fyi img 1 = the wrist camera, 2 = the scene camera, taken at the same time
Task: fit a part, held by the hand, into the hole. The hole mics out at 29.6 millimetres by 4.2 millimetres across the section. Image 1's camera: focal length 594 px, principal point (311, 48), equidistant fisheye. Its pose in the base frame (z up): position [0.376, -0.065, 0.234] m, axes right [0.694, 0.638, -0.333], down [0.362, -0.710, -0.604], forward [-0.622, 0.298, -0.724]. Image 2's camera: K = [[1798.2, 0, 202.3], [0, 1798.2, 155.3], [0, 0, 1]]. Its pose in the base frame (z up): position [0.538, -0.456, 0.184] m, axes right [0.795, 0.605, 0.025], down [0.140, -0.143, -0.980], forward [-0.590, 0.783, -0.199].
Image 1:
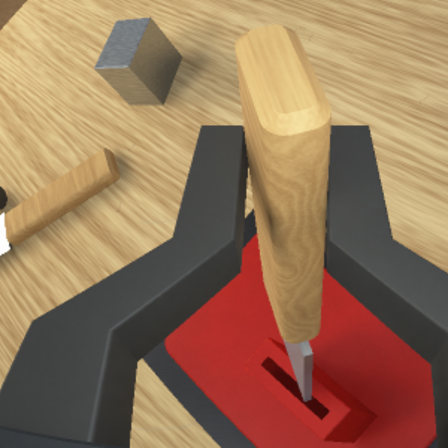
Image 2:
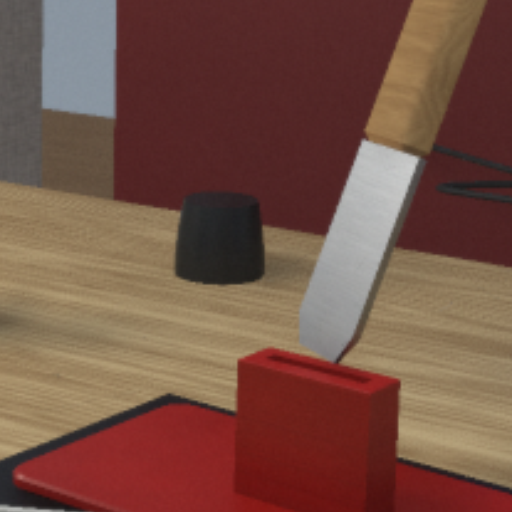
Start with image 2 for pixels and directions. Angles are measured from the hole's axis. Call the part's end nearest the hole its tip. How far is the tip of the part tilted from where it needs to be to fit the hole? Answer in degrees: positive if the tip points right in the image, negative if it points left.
-18.0°
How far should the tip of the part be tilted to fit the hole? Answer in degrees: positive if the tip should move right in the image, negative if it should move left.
+18.0°
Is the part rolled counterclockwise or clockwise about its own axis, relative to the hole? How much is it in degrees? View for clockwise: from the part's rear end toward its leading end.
Clockwise, 28.3°
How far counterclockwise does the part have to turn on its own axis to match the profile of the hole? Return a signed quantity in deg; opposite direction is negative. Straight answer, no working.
28.3
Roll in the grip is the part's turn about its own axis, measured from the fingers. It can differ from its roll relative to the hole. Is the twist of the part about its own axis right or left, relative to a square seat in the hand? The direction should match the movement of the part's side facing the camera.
Right
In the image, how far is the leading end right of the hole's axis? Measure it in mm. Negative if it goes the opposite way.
-0.1
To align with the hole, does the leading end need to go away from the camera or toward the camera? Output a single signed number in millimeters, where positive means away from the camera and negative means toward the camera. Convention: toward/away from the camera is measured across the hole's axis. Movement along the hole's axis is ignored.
-6.4
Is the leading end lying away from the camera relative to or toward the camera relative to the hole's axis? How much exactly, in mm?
Away, 6.4 mm
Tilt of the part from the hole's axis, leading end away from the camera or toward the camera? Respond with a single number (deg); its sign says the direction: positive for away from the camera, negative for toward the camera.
-11.7
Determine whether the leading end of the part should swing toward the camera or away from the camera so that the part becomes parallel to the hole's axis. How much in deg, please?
Away, 11.7°
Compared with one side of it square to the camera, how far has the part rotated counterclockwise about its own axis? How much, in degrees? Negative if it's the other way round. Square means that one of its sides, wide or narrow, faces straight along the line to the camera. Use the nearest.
32.4
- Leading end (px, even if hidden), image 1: (294, 368)
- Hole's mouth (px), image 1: (294, 387)
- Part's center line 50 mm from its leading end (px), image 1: (291, 313)
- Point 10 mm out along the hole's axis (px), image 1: (282, 383)
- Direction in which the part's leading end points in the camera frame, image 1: [-0.01, 0.74, 0.67]
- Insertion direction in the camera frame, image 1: [0.33, 0.60, 0.72]
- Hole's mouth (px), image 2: (318, 368)
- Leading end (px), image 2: (318, 353)
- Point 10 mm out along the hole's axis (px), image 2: (319, 329)
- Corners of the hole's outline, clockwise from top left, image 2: (264, 358), (274, 354), (373, 379), (364, 383)
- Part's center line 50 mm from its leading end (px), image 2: (387, 167)
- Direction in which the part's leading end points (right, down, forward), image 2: [-0.35, 0.94, 0.02]
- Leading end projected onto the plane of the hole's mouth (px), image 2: (317, 360)
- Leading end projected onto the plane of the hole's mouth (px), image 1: (296, 369)
